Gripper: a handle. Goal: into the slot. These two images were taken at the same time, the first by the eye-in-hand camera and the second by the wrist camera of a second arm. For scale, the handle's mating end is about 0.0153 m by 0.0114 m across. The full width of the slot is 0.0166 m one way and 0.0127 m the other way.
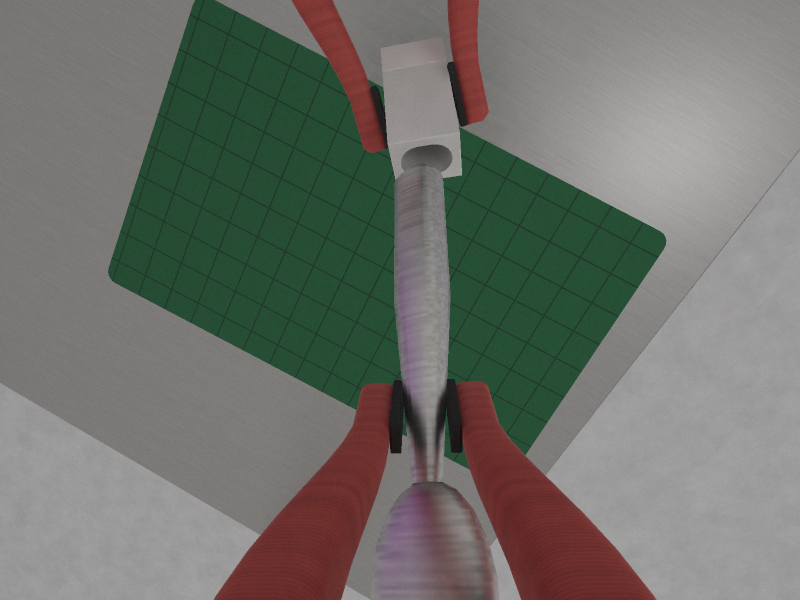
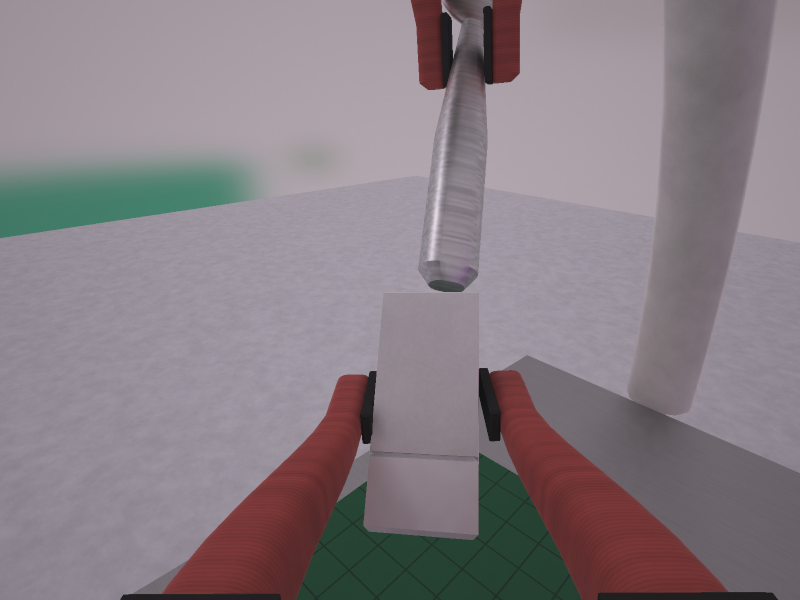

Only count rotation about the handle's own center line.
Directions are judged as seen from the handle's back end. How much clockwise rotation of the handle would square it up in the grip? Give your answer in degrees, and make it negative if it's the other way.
27

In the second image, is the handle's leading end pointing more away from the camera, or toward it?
Toward

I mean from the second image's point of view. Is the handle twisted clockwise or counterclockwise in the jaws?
Clockwise
